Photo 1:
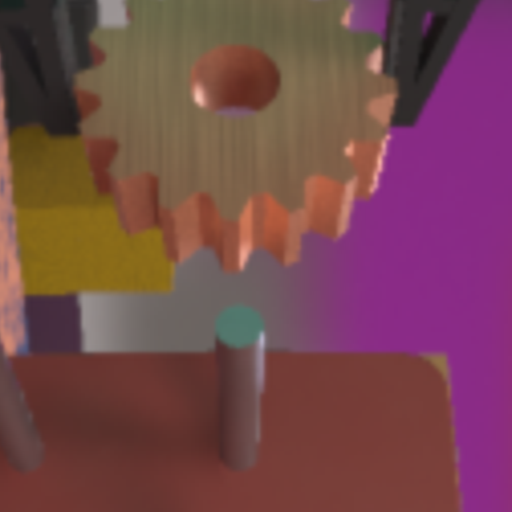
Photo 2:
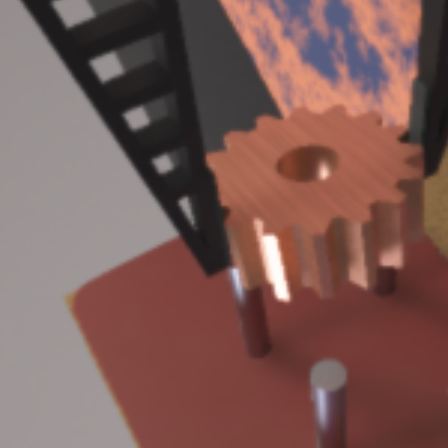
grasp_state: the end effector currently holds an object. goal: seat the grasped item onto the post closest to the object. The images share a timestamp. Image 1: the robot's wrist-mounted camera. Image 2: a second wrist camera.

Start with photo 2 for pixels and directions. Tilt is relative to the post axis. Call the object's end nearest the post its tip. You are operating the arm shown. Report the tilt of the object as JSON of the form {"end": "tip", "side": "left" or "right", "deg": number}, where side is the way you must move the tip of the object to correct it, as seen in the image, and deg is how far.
{"end": "tip", "side": "left", "deg": 5}
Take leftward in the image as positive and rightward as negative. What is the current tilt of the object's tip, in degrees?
-5°
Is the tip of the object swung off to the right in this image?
Yes.
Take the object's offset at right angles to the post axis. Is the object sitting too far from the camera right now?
Yes
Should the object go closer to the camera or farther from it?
Closer
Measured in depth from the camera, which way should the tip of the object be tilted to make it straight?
Away from the camera
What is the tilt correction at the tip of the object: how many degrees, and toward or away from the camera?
9° away from the camera
